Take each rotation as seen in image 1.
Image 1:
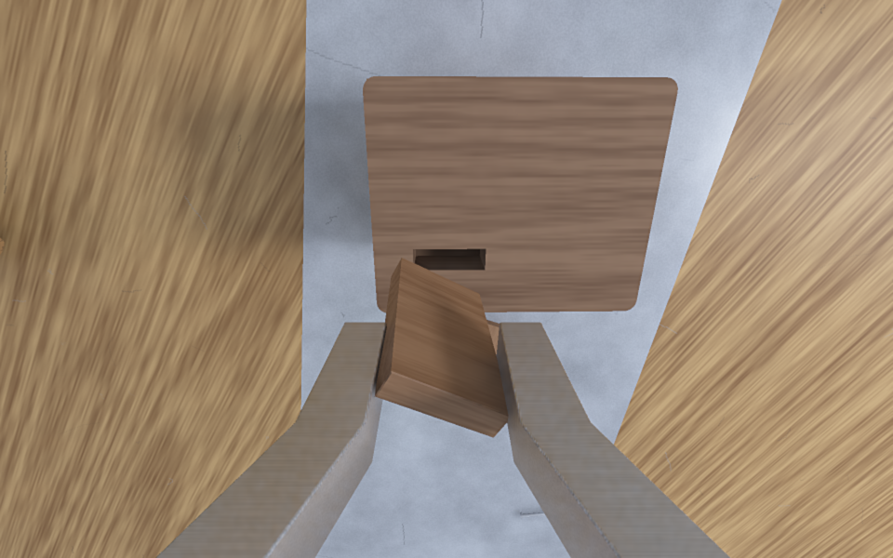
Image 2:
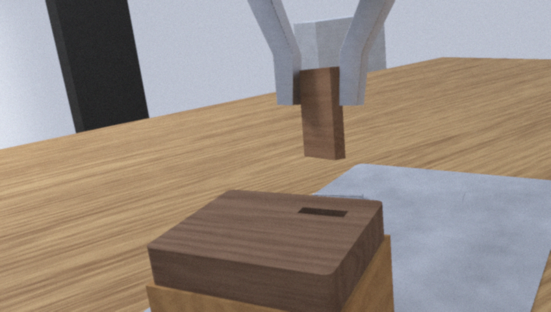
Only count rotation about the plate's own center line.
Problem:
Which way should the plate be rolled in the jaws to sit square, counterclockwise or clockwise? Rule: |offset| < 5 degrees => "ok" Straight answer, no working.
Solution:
counterclockwise
